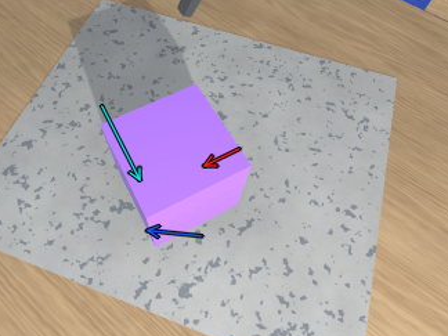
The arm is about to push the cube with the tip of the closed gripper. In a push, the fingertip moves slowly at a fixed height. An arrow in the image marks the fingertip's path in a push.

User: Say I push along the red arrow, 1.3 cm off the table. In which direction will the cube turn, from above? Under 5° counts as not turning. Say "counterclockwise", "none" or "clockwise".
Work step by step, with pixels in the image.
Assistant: The push goes from (239, 148) to (204, 165).
In the image, it goes mostly left.
The center of mass is at (175, 168). Projected to the push's height, it's at (175, 179).
The push's line passes through the center of mass.
Pushing left, through the center of mass, slides it with almost no turn.
Answer: none
